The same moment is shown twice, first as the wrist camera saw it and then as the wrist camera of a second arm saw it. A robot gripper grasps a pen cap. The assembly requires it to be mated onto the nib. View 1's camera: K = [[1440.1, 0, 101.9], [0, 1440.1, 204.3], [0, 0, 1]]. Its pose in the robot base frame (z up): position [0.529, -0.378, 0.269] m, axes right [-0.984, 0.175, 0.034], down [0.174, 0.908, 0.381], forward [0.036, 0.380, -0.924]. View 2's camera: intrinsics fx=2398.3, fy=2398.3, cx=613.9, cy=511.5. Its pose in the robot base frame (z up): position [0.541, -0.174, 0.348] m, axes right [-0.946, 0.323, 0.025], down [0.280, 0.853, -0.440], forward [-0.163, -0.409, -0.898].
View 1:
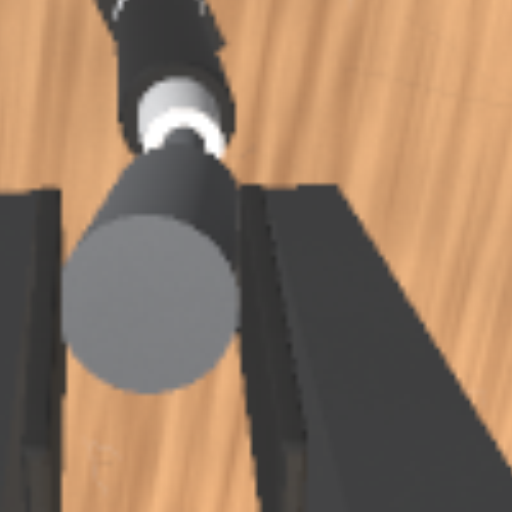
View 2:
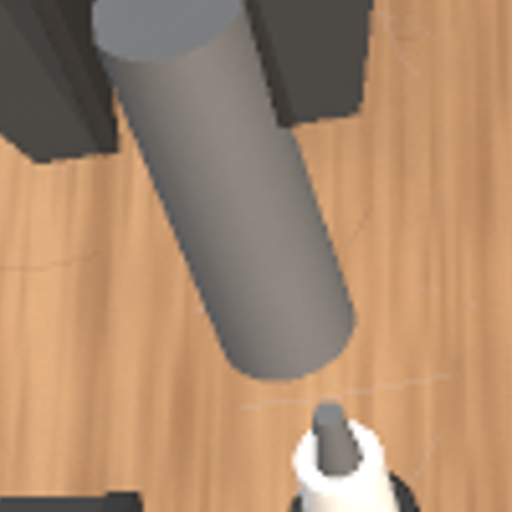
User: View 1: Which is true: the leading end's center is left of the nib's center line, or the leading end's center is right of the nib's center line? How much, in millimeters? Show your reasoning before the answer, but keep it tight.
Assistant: Leading end at (177, 209), nib at (187, 168)
Gap along the axis ≈ 17.3 mm
Pushed straight on, it lands at (170, 166)
Its miss has a component of 16.2 px left
Scale that way ≈ 7.91 px/mm
Offset = 16.2 / 7.91 = 2.0 mm
Answer: Left, 2.0 mm
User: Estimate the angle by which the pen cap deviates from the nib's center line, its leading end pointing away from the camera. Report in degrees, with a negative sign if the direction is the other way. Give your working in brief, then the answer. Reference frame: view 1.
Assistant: If it were straight, the pen cap would be seen about 19° from end-on
It's seen about 10° from end-on
Its back end leans 19 - 10 = 9° closer to the camera, so its leading end points farther from the camera
Answer: 9
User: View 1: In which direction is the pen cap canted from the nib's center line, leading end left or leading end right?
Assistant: Right
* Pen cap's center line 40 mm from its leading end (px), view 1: (152, 286)
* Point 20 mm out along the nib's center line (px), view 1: (197, 220)
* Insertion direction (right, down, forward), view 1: [0.00, -0.31, 0.95]
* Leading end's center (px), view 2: (289, 330)
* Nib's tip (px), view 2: (328, 413)
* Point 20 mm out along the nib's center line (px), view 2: (305, 317)
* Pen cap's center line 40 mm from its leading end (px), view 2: (187, 61)
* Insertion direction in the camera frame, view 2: [0.02, 0.50, 0.87]
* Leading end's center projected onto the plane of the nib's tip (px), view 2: (309, 413)
